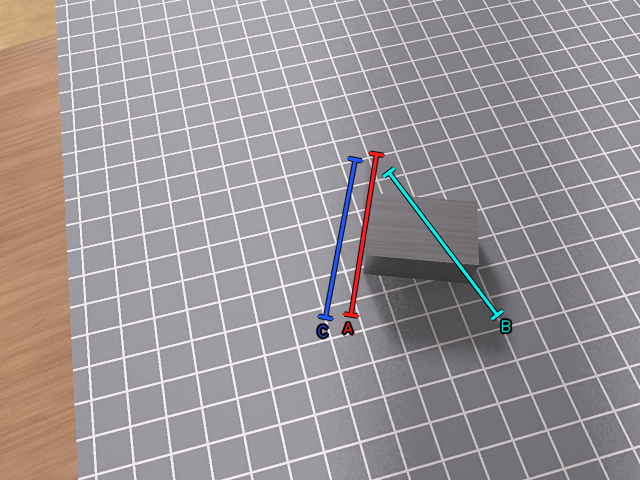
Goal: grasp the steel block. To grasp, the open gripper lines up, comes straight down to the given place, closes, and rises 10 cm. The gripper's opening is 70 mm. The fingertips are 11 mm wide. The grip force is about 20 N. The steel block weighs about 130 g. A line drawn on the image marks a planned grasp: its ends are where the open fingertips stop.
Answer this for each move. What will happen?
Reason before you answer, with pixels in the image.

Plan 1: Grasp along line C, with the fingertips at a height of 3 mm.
Open fingertips: [325, 317] and [355, 159]
Way in: clear.
Between the pads: nothing. They close 3 mm to the side of it.
Answer: The fingers miss it, and close on air.
